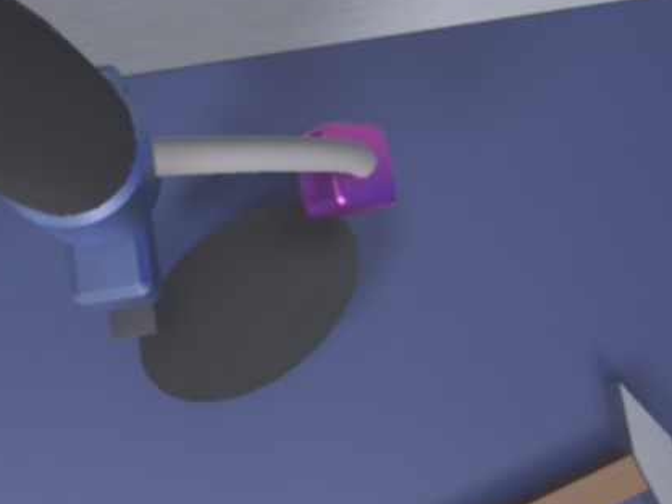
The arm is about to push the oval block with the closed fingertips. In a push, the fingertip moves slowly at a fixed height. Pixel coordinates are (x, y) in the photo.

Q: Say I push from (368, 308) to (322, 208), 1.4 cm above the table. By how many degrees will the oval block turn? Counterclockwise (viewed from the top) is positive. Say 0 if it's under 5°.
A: 21
